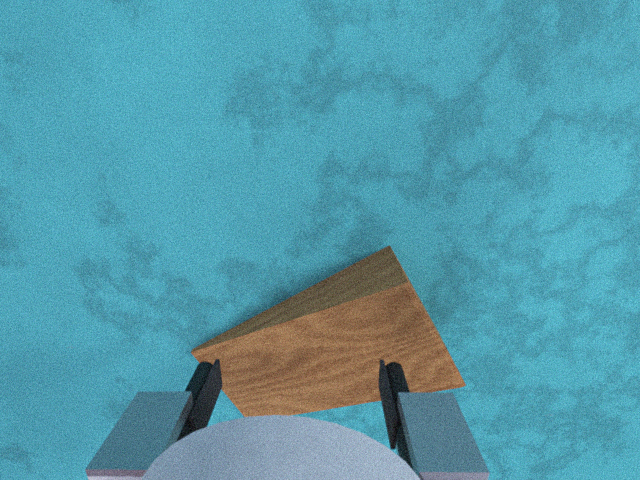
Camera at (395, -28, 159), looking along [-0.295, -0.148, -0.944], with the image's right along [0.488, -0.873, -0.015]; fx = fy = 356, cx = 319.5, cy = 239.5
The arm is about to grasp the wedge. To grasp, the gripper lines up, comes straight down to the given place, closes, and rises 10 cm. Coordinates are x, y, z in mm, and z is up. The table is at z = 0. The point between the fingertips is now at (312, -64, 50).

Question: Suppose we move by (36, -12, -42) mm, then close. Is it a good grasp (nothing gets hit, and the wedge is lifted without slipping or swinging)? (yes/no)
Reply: no

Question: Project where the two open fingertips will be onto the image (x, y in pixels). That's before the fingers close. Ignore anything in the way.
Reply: (302, 265) and (431, 264)

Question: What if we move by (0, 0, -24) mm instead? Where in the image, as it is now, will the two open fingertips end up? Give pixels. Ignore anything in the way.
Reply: (236, 334) and (371, 334)

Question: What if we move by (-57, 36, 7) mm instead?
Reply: (73, 451) and (224, 452)

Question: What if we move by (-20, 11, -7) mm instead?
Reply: (181, 383) and (326, 383)

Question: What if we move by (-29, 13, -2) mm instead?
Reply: (162, 406) and (310, 406)

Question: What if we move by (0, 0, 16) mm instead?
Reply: (208, 404) and (385, 405)

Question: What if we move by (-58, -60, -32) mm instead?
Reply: (297, 455) and (409, 455)

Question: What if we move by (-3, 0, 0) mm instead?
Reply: (218, 377) and (374, 378)
